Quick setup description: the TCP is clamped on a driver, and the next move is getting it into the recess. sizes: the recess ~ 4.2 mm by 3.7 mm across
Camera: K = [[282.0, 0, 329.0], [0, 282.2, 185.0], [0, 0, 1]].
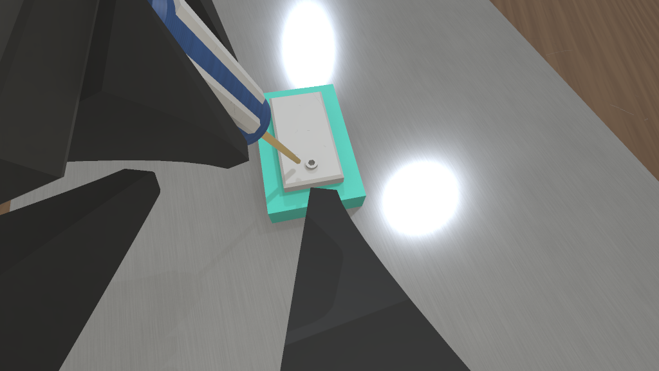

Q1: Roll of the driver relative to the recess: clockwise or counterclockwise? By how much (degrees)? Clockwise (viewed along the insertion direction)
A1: Hard to tell from this view: probably between 14° clockwise and 33° counterclockwise. I'd look again from closer, or from another side.
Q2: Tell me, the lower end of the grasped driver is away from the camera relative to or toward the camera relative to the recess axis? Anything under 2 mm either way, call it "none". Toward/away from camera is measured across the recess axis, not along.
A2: none
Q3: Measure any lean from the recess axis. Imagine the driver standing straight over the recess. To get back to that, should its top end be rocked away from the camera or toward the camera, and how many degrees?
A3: Away from the camera, 17 degrees.
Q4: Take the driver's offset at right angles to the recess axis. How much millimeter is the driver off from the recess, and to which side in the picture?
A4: 7.7 mm to the left
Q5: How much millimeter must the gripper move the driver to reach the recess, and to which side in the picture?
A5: 7.7 mm to the right
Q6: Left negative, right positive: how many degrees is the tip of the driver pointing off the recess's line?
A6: 13°
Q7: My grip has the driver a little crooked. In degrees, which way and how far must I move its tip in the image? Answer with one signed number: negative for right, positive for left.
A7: 13°
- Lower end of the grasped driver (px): (298, 161)
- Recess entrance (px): (311, 162)
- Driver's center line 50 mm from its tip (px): (264, 134)
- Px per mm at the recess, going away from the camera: 1.5
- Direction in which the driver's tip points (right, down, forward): [0.16, 0.13, 0.98]
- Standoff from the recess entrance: 4.1 mm
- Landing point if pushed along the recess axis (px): (298, 164)
